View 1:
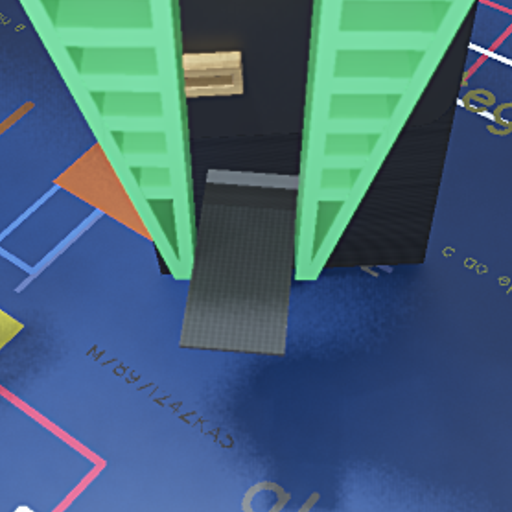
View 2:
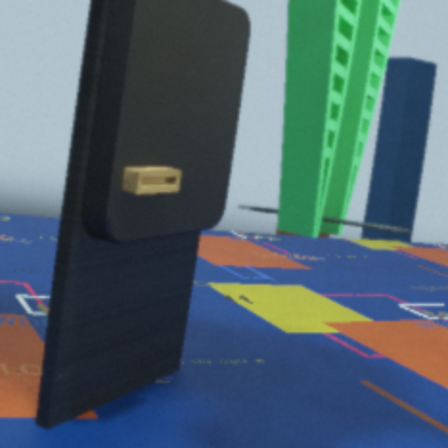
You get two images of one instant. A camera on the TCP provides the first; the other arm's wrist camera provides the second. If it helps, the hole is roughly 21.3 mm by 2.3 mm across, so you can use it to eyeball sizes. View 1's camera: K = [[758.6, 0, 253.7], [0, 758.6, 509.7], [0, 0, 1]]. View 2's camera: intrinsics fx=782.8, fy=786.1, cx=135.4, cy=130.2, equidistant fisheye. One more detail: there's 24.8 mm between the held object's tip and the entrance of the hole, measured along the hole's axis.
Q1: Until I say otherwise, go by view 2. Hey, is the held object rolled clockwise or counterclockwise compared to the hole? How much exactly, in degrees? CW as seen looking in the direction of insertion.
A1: Clockwise, 4°
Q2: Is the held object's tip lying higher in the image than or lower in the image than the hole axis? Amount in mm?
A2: Lower, 2.2 mm
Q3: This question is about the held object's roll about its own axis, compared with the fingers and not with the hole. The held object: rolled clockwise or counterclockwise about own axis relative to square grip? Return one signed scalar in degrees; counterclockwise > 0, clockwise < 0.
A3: 0
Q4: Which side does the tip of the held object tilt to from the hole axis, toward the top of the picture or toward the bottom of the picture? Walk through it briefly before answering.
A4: Tip at (253, 207)
30 mm back along its center line: (345, 222)
If it were straight, that would be at (347, 226)
The difference has a component of 3.5 px toward the top of the picture
At about 3.5 px/mm, that's 3.5 / 3.5 = 1.0 mm
Its back end leans asin(1.0 / 30) = 2° that way, so its tip points toward the bottom of the picture
Answer: Down
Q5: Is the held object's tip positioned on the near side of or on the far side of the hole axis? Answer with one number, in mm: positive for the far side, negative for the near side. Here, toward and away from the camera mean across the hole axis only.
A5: +15.7
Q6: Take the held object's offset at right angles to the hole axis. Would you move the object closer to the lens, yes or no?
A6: Yes
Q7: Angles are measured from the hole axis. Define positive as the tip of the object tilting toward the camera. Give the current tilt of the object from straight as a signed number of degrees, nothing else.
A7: -5
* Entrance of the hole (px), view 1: (185, 83)
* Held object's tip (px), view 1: (254, 175)
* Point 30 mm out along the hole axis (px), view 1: (180, 181)
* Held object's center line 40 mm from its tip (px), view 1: (235, 319)
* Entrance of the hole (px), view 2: (160, 181)
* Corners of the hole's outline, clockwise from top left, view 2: (142, 178), (177, 177), (176, 184), (141, 186)
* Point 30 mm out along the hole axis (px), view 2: (251, 199)
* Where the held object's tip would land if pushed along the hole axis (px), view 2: (181, 193)
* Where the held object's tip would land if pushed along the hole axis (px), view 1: (253, 95)
